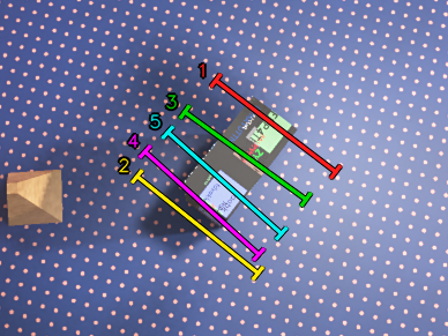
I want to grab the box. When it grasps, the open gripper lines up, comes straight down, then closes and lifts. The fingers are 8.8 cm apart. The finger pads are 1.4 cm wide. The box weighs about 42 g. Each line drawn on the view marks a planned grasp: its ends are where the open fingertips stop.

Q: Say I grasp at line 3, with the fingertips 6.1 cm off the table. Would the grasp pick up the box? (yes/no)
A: yes
